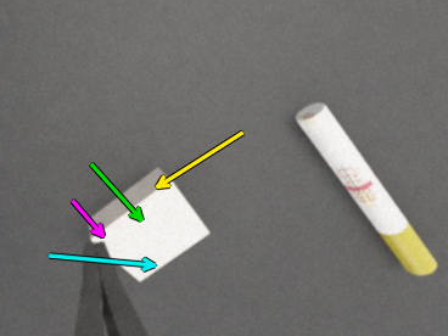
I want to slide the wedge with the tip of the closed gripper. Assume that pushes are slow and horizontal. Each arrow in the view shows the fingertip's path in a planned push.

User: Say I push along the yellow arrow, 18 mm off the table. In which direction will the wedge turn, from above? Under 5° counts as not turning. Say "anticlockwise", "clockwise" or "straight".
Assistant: anticlockwise
